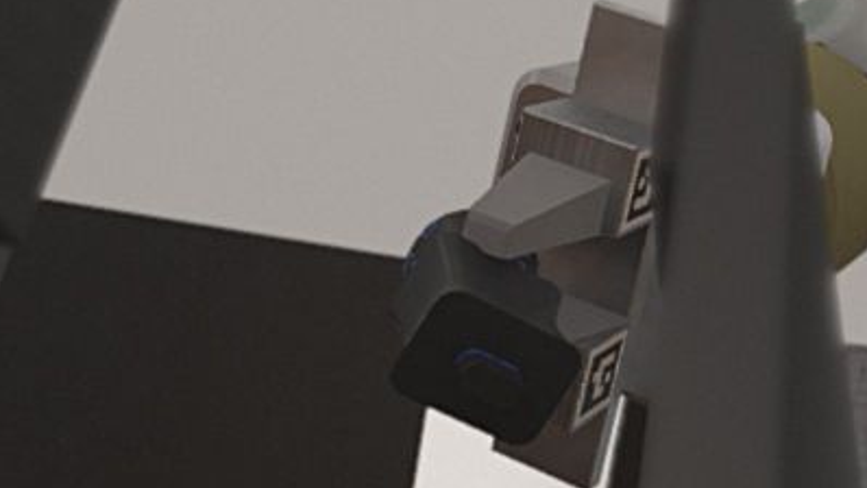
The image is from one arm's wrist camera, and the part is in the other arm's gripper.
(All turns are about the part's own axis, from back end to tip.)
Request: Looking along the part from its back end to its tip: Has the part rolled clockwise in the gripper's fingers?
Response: no
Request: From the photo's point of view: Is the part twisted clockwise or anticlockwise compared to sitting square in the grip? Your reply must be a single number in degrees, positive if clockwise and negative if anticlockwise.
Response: 20
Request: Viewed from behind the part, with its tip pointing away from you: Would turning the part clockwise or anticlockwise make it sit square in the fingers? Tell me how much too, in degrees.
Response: 20 degrees clockwise
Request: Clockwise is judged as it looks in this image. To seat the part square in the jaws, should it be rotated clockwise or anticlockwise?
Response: anticlockwise
